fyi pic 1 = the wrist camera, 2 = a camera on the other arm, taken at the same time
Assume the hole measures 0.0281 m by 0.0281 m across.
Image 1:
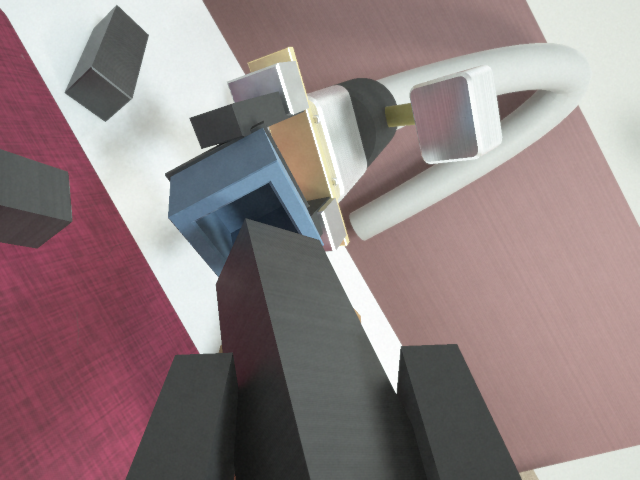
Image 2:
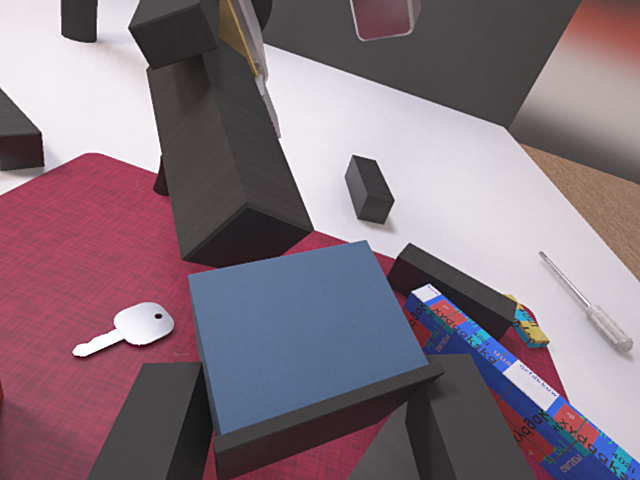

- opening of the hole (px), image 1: (252, 233)
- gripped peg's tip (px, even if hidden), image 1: (267, 260)
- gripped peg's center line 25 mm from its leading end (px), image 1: (282, 312)
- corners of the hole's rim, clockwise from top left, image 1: (195, 223), (269, 184), (303, 242), (237, 276)
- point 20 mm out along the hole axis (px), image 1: (260, 267)
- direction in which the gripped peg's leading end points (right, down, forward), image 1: [-0.27, -0.54, 0.80]
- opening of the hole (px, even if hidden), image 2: (274, 298)
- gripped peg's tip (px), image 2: (251, 246)
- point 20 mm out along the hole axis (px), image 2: (254, 236)
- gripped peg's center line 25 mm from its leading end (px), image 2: (231, 178)
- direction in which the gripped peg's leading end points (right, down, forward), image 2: [0.32, 0.81, -0.49]
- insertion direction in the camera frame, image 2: [0.34, 0.79, -0.50]
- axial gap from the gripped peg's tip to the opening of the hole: 15.7 mm
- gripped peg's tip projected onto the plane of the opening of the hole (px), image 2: (267, 296)
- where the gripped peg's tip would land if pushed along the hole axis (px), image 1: (260, 234)
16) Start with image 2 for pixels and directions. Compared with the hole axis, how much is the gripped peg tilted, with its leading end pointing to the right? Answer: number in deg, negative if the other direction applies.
-1
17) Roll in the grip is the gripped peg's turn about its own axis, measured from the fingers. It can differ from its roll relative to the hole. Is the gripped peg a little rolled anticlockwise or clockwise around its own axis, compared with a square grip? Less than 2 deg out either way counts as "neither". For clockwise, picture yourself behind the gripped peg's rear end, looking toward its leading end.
clockwise
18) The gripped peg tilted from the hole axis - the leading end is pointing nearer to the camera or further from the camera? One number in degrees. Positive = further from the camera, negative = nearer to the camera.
1
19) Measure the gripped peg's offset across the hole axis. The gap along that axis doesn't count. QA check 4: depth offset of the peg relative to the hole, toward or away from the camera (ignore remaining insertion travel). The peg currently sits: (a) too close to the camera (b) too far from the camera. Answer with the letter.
a
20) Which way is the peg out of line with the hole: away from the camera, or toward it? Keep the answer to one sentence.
It is out of line toward the camera.
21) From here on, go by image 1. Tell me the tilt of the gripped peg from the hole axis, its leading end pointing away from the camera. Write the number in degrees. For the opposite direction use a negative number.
1
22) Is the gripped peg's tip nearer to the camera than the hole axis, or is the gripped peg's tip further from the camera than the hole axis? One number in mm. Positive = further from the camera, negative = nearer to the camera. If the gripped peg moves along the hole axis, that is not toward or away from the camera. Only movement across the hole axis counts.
1.4
